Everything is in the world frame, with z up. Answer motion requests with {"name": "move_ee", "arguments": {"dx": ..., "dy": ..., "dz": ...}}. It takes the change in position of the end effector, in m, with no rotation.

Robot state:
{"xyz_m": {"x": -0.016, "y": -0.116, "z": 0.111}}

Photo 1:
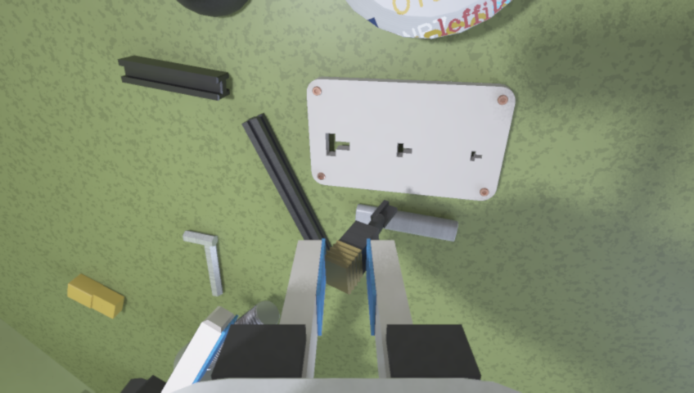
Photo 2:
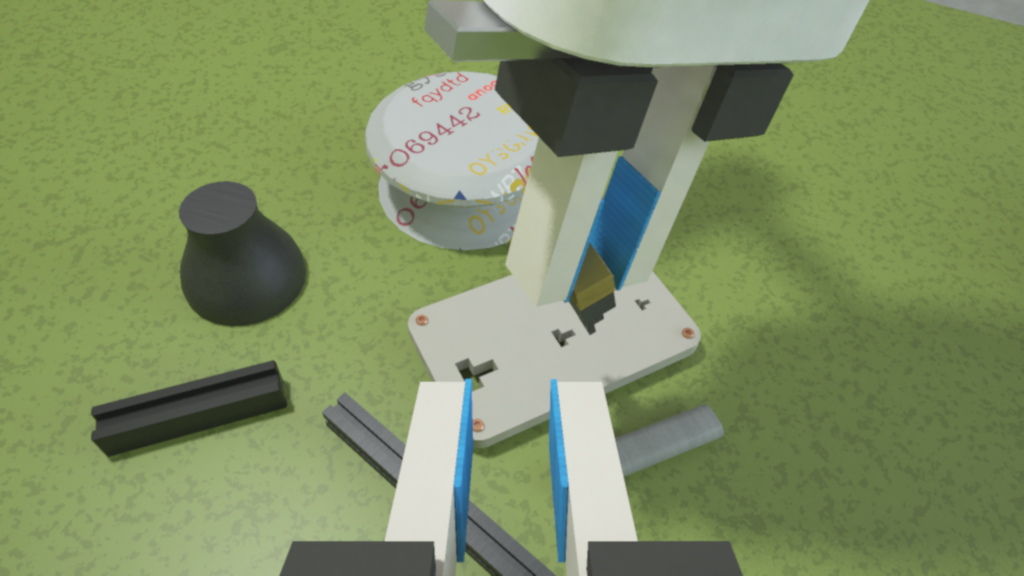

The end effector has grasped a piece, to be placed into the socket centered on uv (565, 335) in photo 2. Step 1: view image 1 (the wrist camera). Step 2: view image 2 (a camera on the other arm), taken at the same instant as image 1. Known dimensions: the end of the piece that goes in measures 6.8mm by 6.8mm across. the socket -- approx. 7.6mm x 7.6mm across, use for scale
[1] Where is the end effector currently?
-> {"x": -0.016, "y": -0.116, "z": 0.111}
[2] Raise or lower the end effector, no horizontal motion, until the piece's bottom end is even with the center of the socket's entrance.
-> {"name": "move_ee", "arguments": {"dx": 0.000, "dy": 0.000, "dz": -0.030}}
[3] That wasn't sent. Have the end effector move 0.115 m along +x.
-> {"name": "move_ee", "arguments": {"dx": 0.115, "dy": 0.000, "dz": 0.000}}
